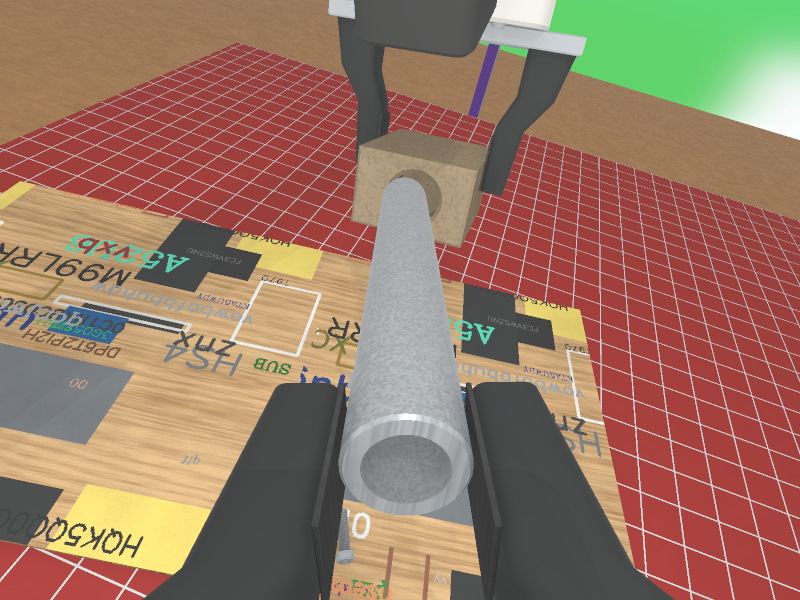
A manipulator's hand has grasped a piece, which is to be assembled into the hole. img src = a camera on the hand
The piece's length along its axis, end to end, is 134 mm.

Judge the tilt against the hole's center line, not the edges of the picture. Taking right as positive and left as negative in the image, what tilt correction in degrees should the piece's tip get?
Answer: 16°

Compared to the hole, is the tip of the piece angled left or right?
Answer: Left.

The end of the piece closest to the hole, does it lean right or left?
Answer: It leans left.

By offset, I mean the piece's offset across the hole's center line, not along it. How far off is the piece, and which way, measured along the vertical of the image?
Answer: 1 mm toward the top

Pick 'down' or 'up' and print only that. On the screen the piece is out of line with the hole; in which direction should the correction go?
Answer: down

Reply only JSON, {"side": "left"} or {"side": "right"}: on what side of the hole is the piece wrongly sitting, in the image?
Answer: {"side": "left"}
